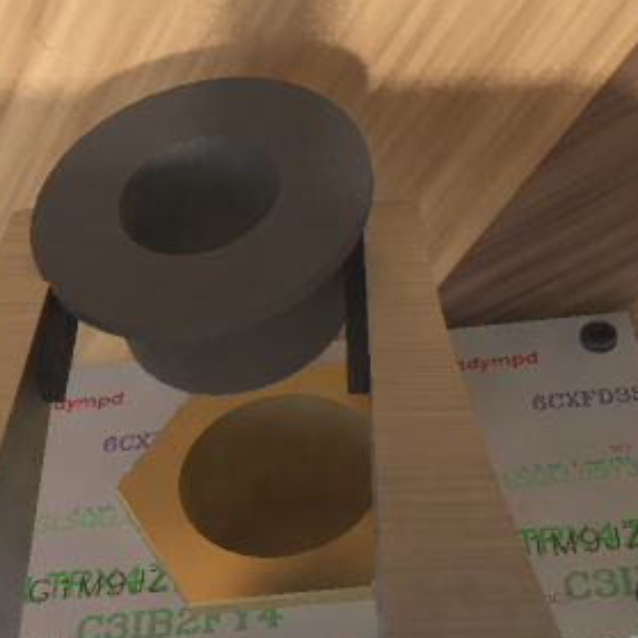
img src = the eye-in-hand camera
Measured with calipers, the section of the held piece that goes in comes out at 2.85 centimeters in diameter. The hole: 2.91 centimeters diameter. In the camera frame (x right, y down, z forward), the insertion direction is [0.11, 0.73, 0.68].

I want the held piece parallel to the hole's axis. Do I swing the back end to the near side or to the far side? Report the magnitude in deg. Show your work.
If it were straight, the held piece would be seen about 48° from end-on
It's seen about 43° from end-on
Its back end leans 48 - 43 = 5° to the near side, so its leading end points to the far side
So: 5° to the far side
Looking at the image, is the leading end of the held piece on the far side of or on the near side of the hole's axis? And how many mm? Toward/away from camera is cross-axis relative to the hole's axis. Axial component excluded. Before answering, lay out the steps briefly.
Leading end at [238, 298], hole at [281, 471]
Gap along the axis ≈ 35.0 mm
Pushed straight in, it lands at [281, 481]
Its miss has a component of 9.9 px to the near side
Scale that way ≈ 5.55 px/mm
Offset = 9.9 / 5.55 = 1.8 mm
So: 1.8 mm to the near side
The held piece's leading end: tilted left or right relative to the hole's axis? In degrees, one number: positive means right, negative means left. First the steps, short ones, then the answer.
Leading end at [238, 298]
10 mm back along its center line: [217, 243]
If it were straight, that would be at [223, 236]
The difference has a component of 7.3 px left
At about 8.74 px/mm, that's 7.3 / 8.74 = 0.8 mm
Its back end leans asin(0.8 / 10) = 5° that way, so its leading end points right
So: 5
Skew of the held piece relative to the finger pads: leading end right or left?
Right
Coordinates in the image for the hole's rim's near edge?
[301, 553]
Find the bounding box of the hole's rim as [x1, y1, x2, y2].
[178, 393, 384, 557]
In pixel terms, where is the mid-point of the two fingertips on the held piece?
[218, 215]
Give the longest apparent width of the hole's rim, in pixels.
209
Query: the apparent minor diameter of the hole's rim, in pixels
159
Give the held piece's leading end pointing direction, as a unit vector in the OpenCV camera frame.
[0.17, 0.64, 0.75]
